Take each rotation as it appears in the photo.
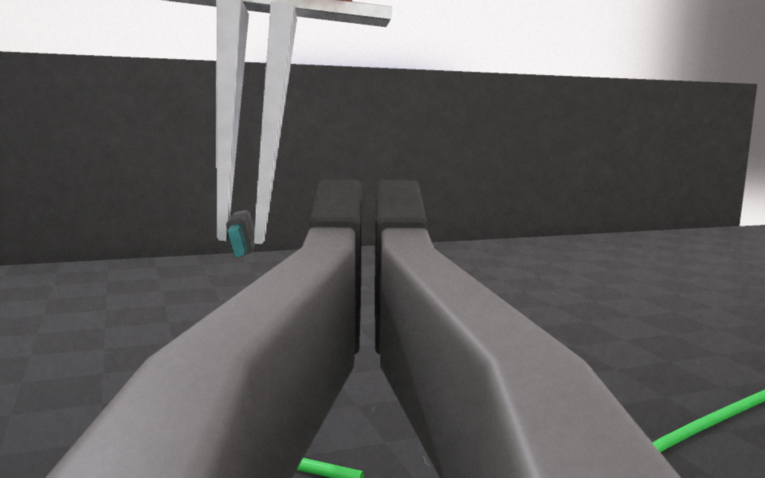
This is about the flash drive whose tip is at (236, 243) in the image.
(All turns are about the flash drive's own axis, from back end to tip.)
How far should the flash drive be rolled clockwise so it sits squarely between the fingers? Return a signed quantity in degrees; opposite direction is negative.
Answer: +18.8
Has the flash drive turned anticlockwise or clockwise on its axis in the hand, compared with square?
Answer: anticlockwise
